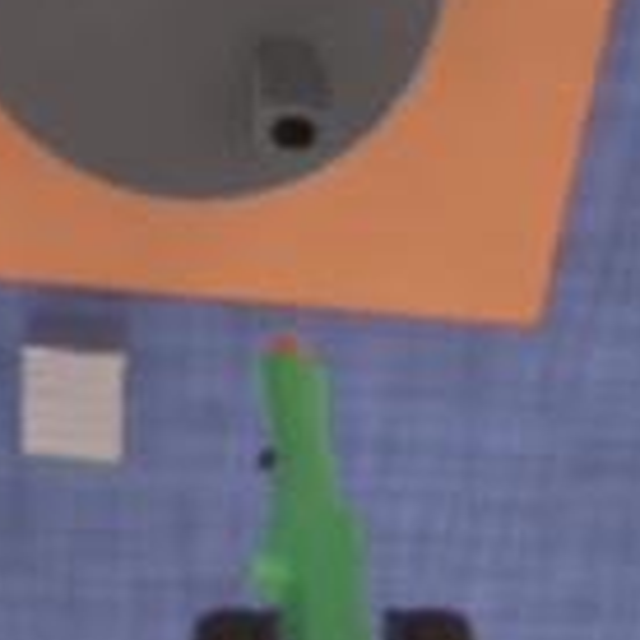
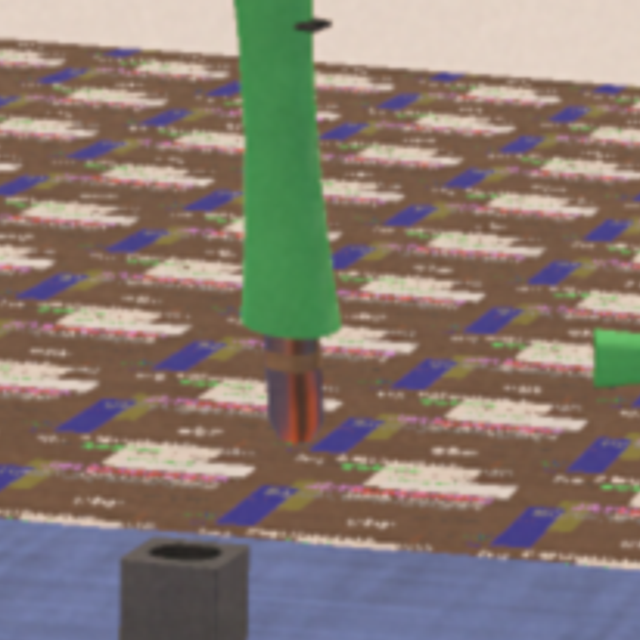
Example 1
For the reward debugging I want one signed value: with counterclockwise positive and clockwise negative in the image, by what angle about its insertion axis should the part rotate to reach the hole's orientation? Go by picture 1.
19°
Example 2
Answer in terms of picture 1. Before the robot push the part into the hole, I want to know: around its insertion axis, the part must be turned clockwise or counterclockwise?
Counterclockwise
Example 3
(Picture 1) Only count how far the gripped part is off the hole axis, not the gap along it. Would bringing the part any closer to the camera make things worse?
No
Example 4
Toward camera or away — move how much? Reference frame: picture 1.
29.5 mm toward the camera.
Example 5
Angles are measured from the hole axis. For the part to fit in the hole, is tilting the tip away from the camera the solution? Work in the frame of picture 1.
No
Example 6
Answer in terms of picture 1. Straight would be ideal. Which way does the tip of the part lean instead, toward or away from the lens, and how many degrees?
Away from the lens, 8°
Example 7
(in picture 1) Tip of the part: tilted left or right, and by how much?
Left by 2°
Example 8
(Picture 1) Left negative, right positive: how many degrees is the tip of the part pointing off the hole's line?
-2°
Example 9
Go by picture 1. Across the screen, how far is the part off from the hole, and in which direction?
2.4 mm to the left
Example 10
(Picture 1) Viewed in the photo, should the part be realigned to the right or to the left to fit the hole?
Right
